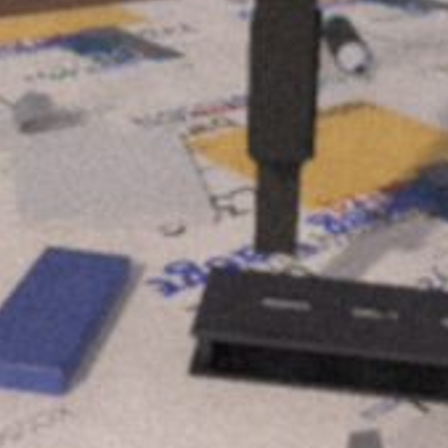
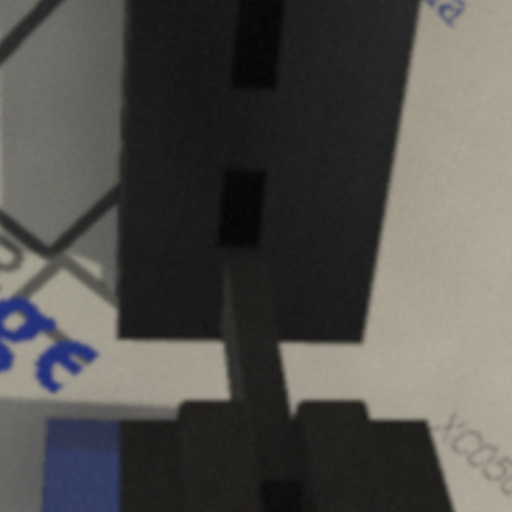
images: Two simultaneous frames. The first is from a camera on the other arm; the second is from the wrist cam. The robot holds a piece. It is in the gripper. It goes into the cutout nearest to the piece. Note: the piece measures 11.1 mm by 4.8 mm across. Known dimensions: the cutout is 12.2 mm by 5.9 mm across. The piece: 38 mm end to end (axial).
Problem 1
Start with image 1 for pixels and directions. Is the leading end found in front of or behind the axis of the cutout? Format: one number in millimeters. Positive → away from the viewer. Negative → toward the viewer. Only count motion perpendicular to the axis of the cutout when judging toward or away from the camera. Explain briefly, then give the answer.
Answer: Image 1: leading end at (275, 251), cutout at (286, 301)
Image 2: leading end at (242, 293), cutout at (241, 209)
Let g be the gap along the axis, d the offset away from image 1's camera, and s the offset to the right in image 1
s ≈ -3.9 mm
In image 1 it looks 12.6 mm out along the axis: 0.87 g + 0.5 d = 12.6
In image 2 it looks -1.7 mm across the axis (right is positive): -0.98 d + 0.19 s = -1.7
Solving: g = 13.9 mm, d = 1.0 mm
Answer: 1.0
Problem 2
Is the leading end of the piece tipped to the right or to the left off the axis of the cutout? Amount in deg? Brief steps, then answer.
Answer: Leading end at (275, 251)
20 mm back along its center line: (278, 179)
If it were straight, that would be at (281, 179)
The difference has a component of 3.1 px to the left
At about 4.04 px/mm, that's 3.1 / 4.04 = 0.8 mm
Its rear end leans asin(0.8 / 20) = 2° that way, so its leading end points to the right
Answer: 2° right
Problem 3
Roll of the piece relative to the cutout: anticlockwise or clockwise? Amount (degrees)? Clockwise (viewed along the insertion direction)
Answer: 1° anticlockwise
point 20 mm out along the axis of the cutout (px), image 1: (292, 233)
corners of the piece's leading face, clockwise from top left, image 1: (254, 245), (297, 248), (296, 256), (253, 253)
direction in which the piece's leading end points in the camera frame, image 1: [-0.03, 0.90, 0.43]
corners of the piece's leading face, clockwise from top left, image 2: (226, 257), (264, 257), (258, 328), (221, 328)
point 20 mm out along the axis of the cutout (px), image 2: (257, 295)
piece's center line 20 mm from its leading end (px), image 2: (258, 400)
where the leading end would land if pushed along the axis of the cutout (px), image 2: (233, 234)
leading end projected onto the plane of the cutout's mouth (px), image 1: (271, 298)
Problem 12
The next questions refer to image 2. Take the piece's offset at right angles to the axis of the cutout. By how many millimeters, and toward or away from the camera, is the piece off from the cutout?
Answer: 3.6 mm away from the camera.
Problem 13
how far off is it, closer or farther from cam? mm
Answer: farther, 3.6 mm
